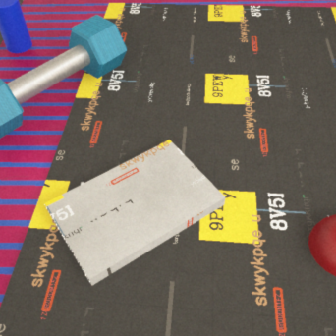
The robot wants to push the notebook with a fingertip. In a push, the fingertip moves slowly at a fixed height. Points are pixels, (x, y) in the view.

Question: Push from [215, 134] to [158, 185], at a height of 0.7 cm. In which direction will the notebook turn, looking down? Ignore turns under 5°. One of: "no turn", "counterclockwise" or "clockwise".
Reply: no turn
